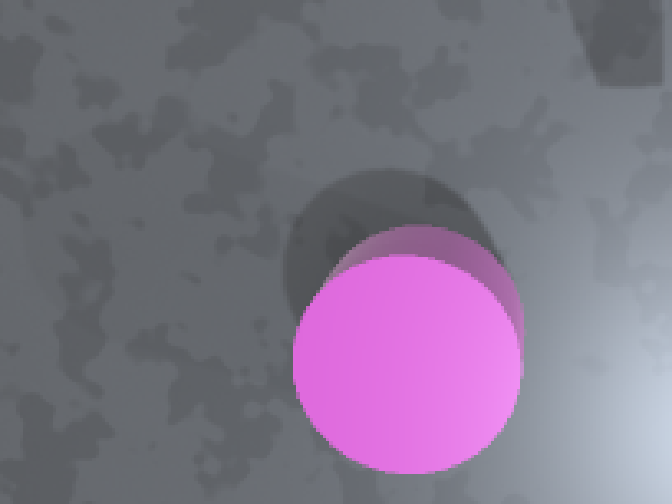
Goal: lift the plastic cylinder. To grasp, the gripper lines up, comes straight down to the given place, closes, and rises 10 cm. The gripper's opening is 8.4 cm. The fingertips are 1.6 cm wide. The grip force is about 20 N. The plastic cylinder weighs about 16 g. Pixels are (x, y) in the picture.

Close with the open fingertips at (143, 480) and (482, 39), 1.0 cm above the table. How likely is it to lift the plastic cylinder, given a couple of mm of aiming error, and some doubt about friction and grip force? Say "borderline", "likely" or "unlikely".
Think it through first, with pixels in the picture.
Way in: clear.
The fingers overlap it by 1.2 cm from their tips.
They meet a corner or a slope.
That's too steep for friction to hold.
Answer: unlikely
